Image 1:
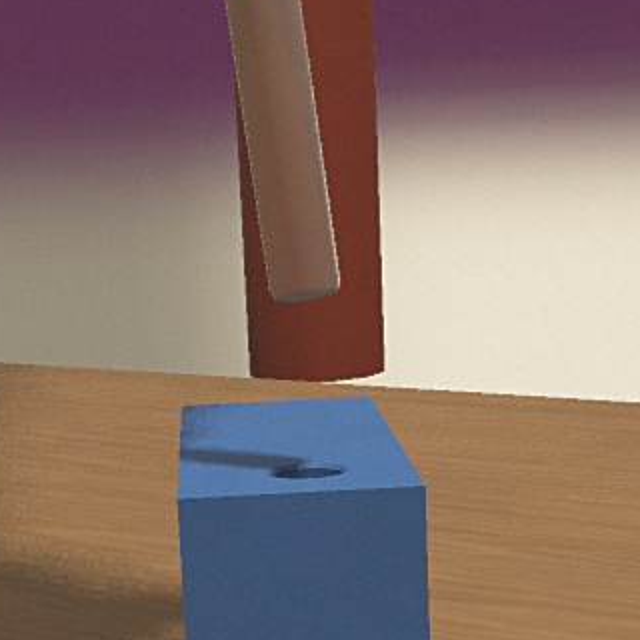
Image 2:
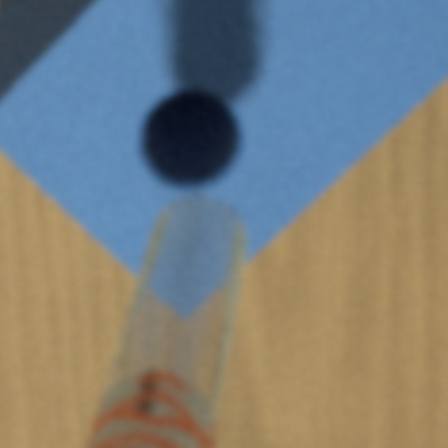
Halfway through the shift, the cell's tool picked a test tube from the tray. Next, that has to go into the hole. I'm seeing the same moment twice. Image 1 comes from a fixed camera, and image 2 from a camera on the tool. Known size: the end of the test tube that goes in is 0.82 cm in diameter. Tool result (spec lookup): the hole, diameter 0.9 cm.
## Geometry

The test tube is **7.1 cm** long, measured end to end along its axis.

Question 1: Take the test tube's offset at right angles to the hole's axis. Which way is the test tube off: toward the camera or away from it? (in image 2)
Away from the camera, 1.2 mm.
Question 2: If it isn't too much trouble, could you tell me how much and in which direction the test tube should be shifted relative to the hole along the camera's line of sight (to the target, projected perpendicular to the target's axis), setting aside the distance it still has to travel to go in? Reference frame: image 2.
1.2 mm toward the camera
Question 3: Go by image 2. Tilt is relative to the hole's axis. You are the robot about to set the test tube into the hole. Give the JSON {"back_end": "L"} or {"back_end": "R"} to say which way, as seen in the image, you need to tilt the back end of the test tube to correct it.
{"back_end": "R"}
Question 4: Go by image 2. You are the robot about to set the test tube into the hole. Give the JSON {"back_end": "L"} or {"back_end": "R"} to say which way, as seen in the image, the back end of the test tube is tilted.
{"back_end": "L"}
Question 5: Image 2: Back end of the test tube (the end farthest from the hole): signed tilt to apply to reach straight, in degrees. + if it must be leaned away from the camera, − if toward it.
2°
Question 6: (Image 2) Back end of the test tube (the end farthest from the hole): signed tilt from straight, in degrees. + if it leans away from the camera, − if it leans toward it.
-2°
